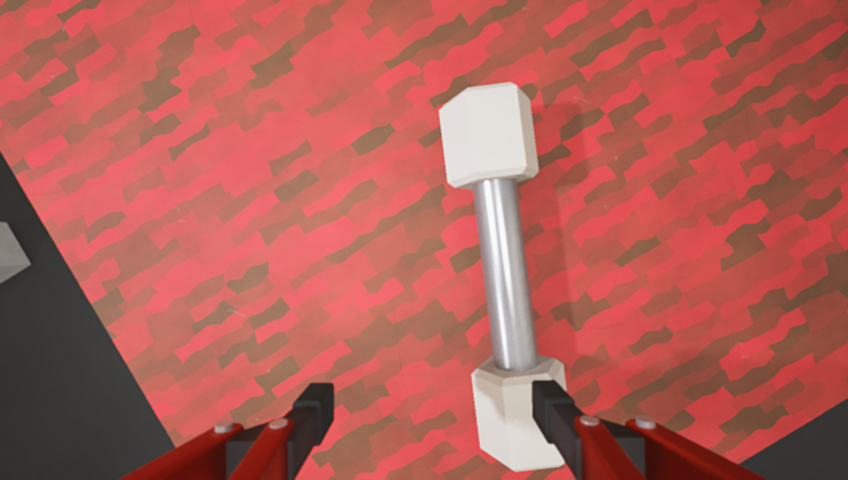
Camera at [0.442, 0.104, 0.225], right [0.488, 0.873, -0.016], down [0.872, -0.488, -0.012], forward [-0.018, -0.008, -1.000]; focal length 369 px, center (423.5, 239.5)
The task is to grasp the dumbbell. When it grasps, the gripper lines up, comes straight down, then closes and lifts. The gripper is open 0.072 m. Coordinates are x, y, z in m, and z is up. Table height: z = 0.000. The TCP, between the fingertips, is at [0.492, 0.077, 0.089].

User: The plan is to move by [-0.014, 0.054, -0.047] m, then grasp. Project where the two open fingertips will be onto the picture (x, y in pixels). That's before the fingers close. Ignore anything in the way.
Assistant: [440, 282] and [586, 280]

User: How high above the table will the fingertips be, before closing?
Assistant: 0.042 m

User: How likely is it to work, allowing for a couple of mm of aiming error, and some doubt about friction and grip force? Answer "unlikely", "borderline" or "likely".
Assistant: unlikely

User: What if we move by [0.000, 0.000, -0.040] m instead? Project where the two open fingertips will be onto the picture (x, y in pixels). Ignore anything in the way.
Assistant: [356, 365] and [508, 364]

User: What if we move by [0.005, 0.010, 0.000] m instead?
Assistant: [364, 400] and [561, 398]
